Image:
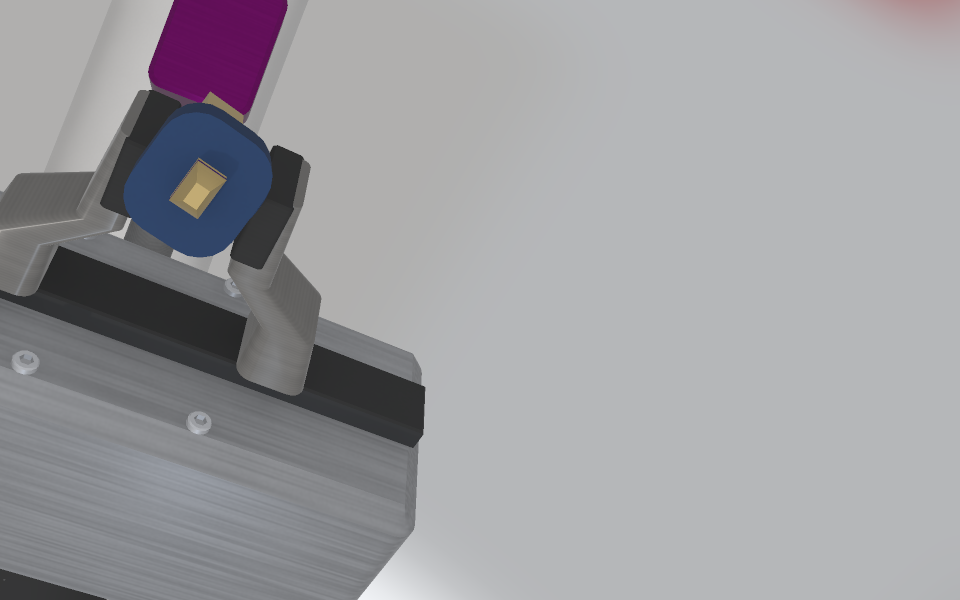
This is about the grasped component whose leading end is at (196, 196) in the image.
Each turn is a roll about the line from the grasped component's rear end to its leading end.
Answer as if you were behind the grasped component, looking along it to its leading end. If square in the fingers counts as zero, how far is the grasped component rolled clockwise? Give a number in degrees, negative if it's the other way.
-12

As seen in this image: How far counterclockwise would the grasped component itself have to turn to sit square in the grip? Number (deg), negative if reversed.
12

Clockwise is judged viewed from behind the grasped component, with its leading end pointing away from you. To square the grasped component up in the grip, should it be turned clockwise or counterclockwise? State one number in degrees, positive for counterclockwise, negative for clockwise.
-12
